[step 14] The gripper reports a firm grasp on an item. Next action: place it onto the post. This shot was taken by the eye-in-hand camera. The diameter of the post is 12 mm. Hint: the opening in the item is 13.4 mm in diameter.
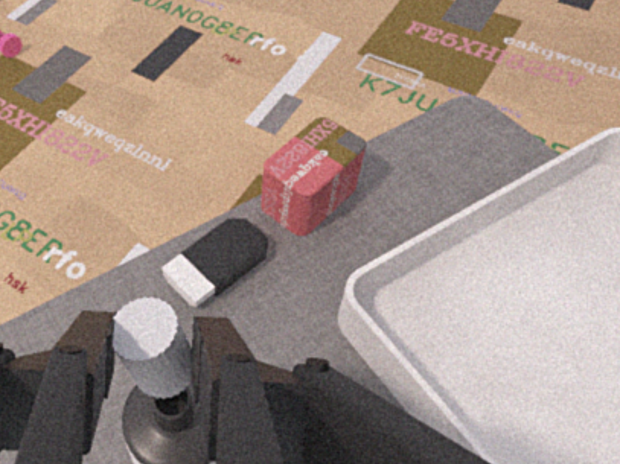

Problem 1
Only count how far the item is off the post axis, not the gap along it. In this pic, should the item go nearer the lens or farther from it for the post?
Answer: Nearer
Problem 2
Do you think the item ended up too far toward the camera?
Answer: No
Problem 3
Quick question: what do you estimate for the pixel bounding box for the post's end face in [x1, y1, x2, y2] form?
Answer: [150, 379, 191, 419]
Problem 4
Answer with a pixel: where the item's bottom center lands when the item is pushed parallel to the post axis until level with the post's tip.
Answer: [169, 395]
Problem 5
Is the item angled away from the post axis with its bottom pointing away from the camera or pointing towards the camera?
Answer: Towards
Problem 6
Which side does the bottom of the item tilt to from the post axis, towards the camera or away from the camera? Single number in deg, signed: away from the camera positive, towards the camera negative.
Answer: -5
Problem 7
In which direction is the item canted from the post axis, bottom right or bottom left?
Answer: Right
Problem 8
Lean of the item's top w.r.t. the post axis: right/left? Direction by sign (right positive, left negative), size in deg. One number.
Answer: -10
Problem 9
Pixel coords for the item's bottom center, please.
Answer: [164, 367]
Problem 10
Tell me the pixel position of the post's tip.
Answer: [171, 398]
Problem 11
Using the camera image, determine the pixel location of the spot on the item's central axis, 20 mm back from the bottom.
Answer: [144, 330]
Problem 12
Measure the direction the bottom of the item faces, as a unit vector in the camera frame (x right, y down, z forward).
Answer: [0.27, 0.65, 0.71]
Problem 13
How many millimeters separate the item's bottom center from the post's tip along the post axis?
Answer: 19.8 mm
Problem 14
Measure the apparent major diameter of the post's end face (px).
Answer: 41 px
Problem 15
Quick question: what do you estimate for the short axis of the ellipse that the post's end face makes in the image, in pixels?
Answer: 40 px
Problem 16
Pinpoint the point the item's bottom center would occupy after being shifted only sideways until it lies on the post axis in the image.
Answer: [166, 371]
